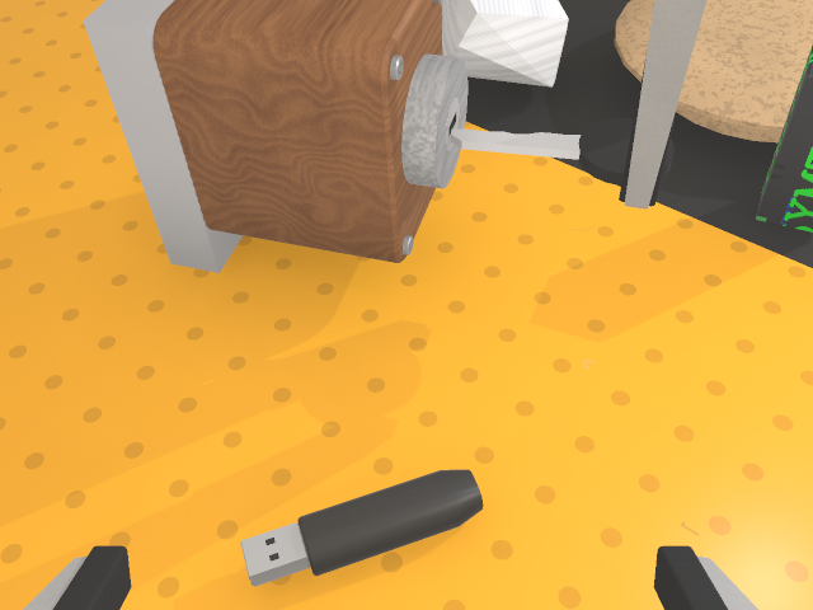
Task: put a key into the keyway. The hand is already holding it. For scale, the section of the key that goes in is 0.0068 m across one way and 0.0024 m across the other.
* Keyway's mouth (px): (452, 124)
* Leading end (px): (451, 135)
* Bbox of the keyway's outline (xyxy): [448, 111, 456, 138]
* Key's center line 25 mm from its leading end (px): (555, 144)
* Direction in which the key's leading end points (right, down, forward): [-0.98, -0.12, 0.16]
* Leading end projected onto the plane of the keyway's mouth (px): (450, 135)
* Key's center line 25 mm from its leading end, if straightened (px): (554, 149)
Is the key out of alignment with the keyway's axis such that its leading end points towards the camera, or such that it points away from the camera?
Towards
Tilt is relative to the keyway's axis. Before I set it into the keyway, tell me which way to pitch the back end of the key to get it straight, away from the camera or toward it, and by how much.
Toward the camera by 5°
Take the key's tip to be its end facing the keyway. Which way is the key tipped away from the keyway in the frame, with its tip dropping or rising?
dropping
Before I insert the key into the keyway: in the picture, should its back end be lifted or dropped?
Dropped
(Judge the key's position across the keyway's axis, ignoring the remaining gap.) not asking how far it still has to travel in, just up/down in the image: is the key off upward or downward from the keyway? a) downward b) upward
a
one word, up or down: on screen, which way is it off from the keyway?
down
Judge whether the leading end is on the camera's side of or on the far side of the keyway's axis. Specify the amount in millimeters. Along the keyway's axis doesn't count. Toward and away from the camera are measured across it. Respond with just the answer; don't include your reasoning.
0.7 mm to the camera's side
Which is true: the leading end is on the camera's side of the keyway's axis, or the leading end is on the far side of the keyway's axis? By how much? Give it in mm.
0.7 mm to the camera's side
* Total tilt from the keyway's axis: 6°
